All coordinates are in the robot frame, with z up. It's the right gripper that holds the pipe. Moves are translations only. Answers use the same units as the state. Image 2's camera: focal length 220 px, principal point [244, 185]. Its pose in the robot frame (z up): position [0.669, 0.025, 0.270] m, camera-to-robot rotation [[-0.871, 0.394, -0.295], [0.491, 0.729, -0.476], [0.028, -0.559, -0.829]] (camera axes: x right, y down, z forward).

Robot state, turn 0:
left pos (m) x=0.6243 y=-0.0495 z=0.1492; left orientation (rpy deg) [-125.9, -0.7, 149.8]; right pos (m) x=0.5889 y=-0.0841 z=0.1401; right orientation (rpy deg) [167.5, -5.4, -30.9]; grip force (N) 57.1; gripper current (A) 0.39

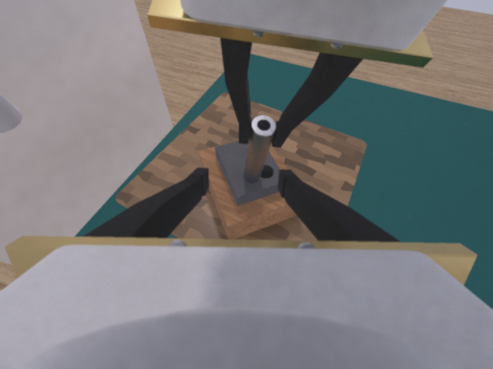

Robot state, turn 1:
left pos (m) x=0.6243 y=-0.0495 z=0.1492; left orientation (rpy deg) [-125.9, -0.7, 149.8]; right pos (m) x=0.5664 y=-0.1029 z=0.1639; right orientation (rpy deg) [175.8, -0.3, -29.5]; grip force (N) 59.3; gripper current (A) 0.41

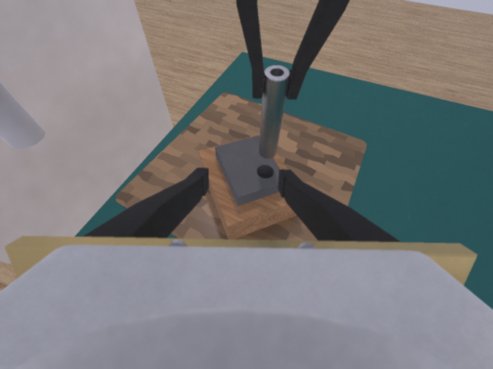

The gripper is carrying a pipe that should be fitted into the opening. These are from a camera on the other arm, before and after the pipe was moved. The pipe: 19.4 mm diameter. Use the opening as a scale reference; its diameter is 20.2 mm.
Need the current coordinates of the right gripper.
x=0.5664 y=-0.1029 z=0.1639
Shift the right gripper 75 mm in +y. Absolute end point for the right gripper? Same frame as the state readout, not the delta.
x=0.5664 y=-0.0279 z=0.1639
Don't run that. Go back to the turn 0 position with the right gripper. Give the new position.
x=0.5889 y=-0.0841 z=0.1401
